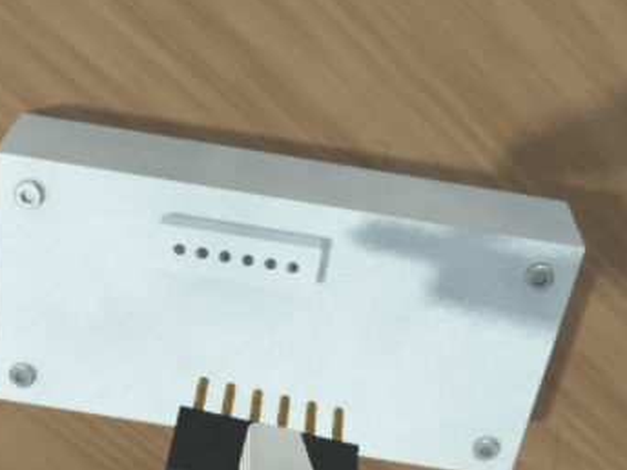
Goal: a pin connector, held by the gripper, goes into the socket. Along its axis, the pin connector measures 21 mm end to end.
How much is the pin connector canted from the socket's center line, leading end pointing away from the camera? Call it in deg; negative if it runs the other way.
-5.8

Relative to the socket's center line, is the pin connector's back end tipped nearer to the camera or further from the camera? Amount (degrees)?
5.8 degrees further

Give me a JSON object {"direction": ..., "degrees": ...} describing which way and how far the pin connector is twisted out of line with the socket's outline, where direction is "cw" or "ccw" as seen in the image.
{"direction": "cw", "degrees": 4.0}

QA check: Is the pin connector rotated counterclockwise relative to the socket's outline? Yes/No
No

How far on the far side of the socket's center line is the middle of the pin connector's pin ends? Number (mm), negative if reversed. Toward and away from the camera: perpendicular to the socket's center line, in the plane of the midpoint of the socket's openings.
1.0

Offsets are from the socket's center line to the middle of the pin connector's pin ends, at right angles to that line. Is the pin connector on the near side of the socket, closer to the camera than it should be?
No

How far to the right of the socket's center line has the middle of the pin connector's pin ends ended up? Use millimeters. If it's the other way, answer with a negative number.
7.4

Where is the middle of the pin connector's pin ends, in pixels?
x=271, y=396

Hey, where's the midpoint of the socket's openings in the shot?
x=236, y=259

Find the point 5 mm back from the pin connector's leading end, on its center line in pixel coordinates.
x=268, y=419

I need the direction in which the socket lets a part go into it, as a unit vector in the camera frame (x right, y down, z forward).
[0.07, -0.59, 0.81]

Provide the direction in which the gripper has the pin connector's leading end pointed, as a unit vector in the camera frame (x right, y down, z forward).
[0.10, -0.66, 0.74]

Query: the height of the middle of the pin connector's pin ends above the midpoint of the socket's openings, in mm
38.0

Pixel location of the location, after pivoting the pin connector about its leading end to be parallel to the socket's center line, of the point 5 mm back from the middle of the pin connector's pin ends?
x=269, y=416

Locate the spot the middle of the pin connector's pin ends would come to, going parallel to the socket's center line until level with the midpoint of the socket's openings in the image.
x=283, y=272

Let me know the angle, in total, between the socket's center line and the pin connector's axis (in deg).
5.9
